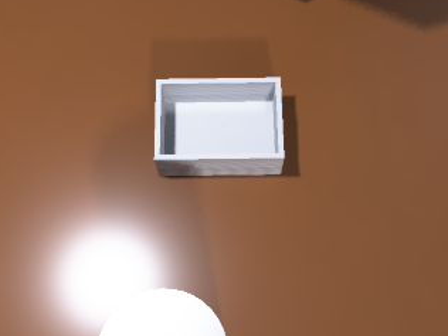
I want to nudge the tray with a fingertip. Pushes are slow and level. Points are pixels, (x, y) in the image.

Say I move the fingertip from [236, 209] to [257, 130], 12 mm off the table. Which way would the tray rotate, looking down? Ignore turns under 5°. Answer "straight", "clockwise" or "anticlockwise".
anticlockwise
